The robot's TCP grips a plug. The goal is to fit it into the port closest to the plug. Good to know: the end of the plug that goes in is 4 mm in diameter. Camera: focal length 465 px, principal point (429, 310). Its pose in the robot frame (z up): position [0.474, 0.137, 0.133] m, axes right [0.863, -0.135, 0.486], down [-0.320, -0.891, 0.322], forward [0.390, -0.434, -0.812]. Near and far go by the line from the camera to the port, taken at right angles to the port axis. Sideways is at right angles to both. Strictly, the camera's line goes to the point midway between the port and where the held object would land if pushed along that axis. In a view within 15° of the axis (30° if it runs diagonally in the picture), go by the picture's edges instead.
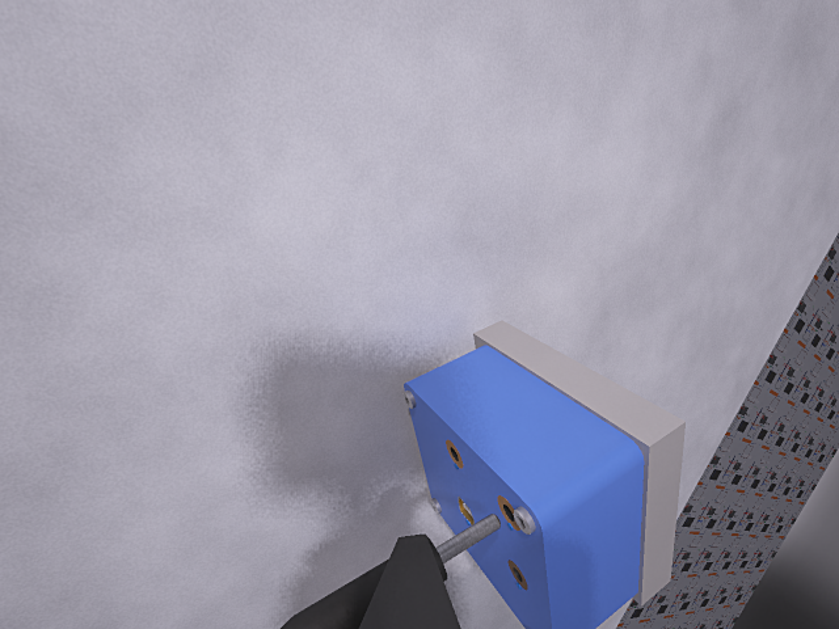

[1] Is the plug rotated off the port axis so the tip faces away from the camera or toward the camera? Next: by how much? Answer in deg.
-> 1 deg toward
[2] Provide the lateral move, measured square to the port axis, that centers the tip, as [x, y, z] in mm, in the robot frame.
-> [0.0, 0.3, 0.4]
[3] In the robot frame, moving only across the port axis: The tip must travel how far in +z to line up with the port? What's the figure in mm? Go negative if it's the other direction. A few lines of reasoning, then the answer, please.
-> Move down in the image ≈ 0.1 mm, along [0.03, -0.56, 0.83]
Move away from the camera ≈ -0.5 mm, along [0.04, -0.82, -0.56]
z: 0.1 × 0.83 + -0.5 × -0.56 = 0.4 mm
Answer: 0.4
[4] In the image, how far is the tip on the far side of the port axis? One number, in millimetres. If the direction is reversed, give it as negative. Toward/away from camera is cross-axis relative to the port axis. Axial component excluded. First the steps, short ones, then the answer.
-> Tip at (497, 519), port at (508, 512)
Gap along the axis ≈ 3.4 mm
Pushed straight in, it lands at (508, 512)
Its miss has a component of 0.6 px away from the camera
Scale that way ≈ 1.26 px/mm
Offset = 0.6 / 1.26 = 0.5 mm
Answer: 0.5
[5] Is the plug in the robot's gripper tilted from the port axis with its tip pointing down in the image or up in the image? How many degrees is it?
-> 1 deg down
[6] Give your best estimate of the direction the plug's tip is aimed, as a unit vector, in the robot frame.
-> [1.00, 0.05, 0.03]
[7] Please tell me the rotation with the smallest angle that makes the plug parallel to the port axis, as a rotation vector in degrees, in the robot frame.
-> [0, 2, 0]
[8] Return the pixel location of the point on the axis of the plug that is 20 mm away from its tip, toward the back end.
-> (429, 561)
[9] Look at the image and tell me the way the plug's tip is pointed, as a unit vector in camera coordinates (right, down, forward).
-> [0.87, -0.35, 0.35]
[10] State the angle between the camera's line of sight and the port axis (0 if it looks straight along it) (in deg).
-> 71
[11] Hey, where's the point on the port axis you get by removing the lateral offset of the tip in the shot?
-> (498, 519)
